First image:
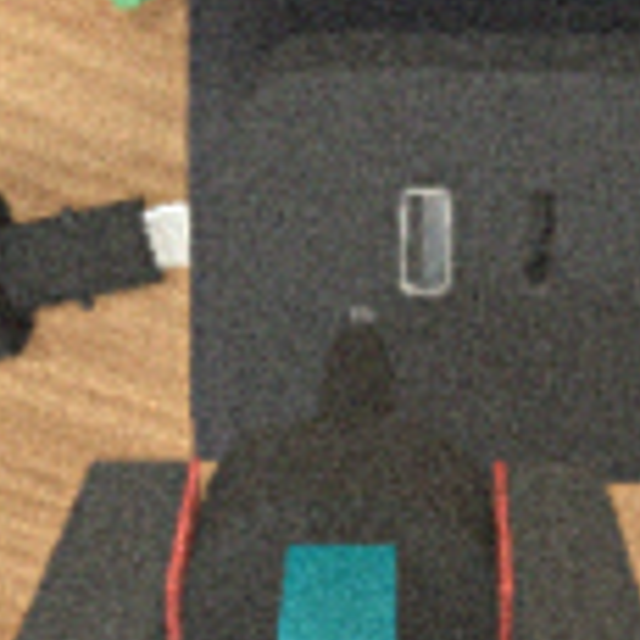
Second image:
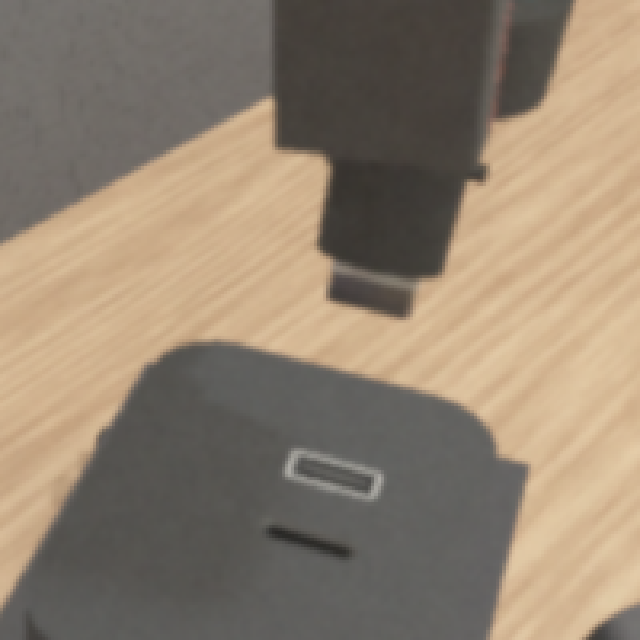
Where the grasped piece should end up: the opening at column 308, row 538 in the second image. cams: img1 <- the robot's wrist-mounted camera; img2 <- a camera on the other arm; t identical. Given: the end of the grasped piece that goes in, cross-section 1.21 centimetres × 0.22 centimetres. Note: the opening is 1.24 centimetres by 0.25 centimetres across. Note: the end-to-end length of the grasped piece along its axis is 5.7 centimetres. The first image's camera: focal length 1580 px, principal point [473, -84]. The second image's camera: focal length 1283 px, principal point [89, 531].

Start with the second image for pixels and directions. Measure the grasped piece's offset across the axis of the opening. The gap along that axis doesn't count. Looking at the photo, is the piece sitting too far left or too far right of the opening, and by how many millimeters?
Too far right, 1 mm
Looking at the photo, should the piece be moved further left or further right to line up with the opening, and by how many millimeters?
Further left, 1 mm
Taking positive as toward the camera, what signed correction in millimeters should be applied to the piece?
+21 mm
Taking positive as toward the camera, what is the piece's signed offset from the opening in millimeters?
-21 mm
